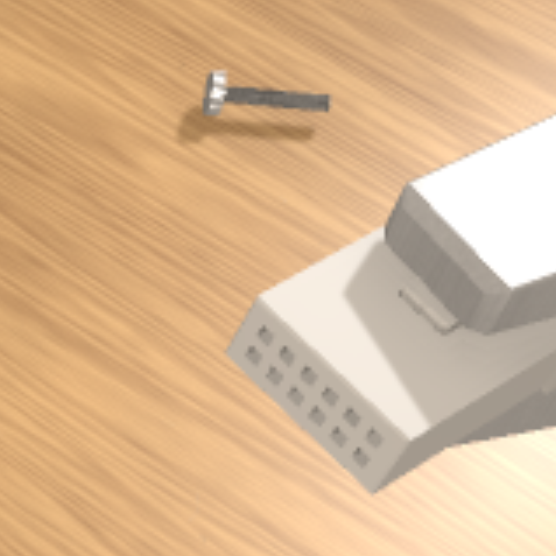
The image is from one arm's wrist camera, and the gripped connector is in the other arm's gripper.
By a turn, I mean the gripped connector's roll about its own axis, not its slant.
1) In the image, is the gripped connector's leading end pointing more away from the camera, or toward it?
Toward

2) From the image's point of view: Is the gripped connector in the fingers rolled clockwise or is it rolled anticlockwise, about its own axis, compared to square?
Clockwise
